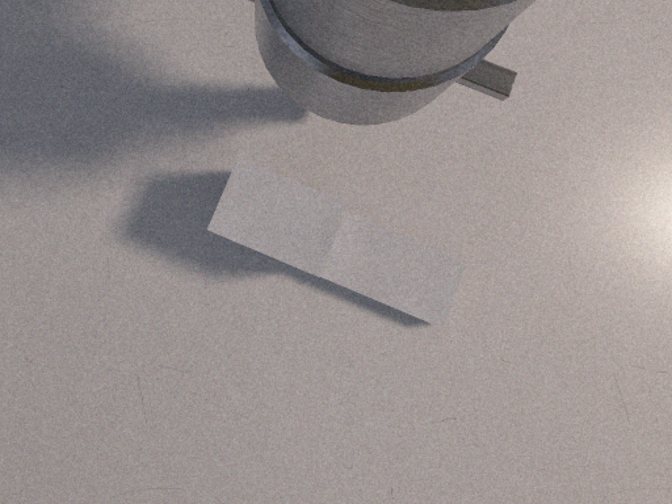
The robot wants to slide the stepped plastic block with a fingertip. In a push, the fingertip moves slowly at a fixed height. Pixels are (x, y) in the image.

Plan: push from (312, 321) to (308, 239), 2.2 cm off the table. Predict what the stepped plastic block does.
It slides along with almost no turn.
